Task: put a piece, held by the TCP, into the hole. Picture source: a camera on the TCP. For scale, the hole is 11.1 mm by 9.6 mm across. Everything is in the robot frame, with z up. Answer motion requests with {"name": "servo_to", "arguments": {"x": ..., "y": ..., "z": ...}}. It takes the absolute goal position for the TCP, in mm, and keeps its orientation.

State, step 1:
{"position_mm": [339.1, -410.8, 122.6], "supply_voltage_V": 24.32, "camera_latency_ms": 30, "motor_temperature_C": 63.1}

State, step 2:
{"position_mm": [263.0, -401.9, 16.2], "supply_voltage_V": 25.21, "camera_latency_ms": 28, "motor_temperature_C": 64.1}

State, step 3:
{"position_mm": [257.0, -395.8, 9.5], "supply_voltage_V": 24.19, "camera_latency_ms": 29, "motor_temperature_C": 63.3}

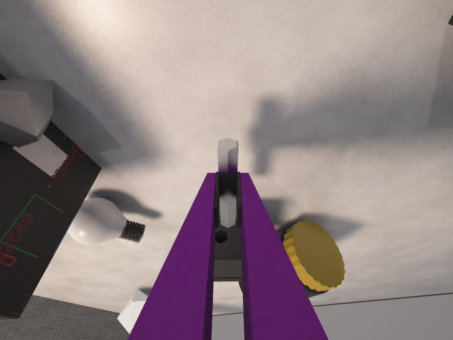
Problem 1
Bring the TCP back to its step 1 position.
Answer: {"name": "servo_to", "arguments": {"x": 339.1, "y": -410.8, "z": 122.6}}

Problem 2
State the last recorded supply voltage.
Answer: 24.19 V

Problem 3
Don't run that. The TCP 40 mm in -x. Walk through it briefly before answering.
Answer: Now at [257.0, -395.8, 9.5]
Move by [-40.0, 0.0, 0.0]
x: 257.0 - 40.0 = 217.0
y: -395.8 + 0.0 = -395.8
z: 9.5 + 0.0 = 9.5
So: {"name": "servo_to", "arguments": {"x": 217.0, "y": -395.8, "z": 9.5}}
